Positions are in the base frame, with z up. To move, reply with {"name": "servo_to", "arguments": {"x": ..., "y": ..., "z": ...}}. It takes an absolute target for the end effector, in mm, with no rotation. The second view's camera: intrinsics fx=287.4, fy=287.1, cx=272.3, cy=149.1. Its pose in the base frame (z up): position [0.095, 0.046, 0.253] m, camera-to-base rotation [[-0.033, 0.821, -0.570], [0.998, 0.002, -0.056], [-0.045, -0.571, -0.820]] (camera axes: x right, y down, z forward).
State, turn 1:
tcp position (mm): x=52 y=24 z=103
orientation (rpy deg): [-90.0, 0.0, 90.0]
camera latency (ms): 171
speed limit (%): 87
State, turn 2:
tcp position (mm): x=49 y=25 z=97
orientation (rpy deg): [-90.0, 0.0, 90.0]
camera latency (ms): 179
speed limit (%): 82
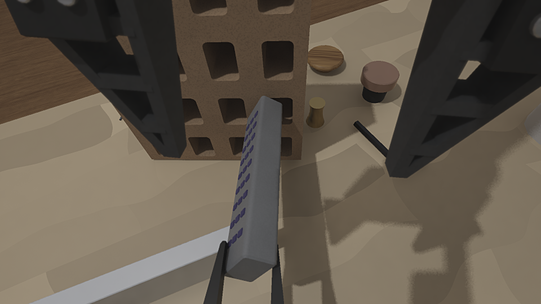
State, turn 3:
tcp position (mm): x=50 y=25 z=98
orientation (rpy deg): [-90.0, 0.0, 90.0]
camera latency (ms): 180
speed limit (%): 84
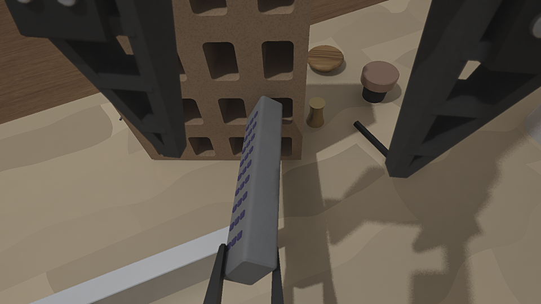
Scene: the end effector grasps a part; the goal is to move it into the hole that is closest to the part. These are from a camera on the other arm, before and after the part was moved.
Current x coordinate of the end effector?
50 mm
